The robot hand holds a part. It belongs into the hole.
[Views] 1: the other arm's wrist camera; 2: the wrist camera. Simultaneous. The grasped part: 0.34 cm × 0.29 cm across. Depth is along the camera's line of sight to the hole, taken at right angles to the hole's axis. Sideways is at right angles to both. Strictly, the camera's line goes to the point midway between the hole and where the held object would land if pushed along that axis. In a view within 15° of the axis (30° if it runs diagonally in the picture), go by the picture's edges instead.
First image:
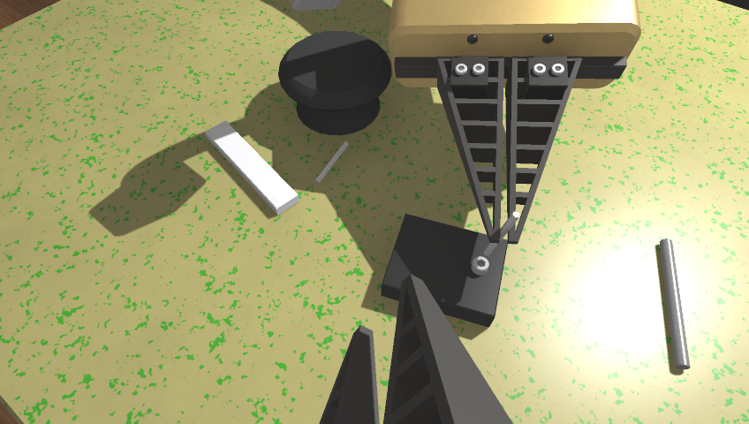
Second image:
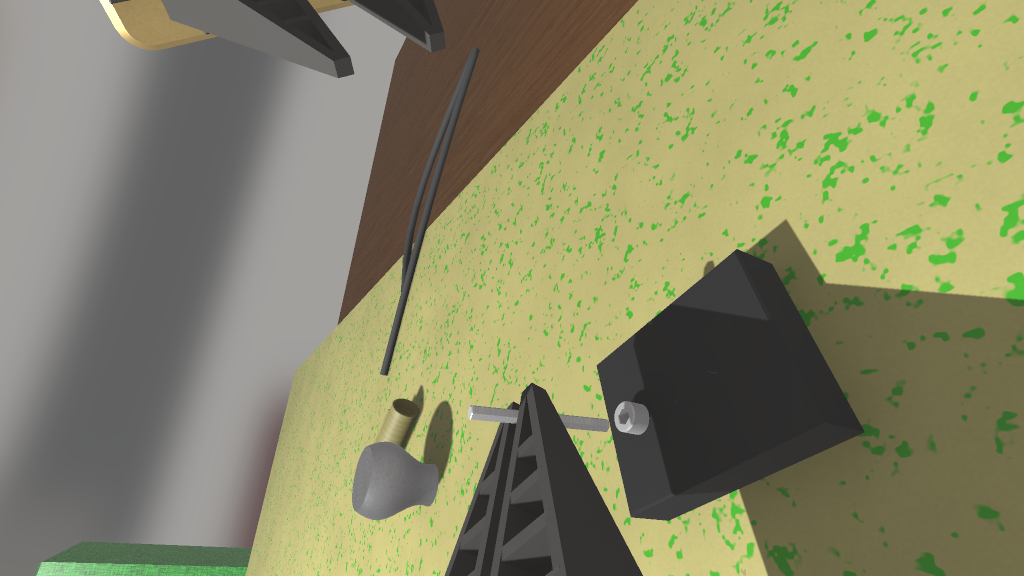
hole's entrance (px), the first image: [481, 263]
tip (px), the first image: [486, 253]
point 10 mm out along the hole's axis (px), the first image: [485, 252]
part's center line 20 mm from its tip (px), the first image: [502, 232]
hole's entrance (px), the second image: [623, 416]
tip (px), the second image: [606, 425]
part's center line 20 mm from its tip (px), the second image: [532, 418]
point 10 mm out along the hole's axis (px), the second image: [591, 409]
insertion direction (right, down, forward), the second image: [0.86, 0.26, 0.43]
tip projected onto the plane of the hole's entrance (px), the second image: [623, 428]
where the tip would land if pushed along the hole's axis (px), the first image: [484, 258]

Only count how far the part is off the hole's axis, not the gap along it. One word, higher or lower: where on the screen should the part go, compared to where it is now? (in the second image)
higher

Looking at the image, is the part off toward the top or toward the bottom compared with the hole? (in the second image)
It's off toward the bottom of the image.

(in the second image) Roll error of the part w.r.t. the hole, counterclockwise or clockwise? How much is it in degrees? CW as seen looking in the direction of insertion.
5 degrees clockwise

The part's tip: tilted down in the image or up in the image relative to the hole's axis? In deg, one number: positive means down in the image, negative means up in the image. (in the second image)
-4

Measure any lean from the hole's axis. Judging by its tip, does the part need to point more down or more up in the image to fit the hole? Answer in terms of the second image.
down

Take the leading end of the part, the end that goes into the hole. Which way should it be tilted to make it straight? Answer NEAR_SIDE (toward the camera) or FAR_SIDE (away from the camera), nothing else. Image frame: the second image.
FAR_SIDE

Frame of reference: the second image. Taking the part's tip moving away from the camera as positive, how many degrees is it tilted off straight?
-7°

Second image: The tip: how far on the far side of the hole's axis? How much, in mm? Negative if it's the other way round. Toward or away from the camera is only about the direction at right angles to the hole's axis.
-1
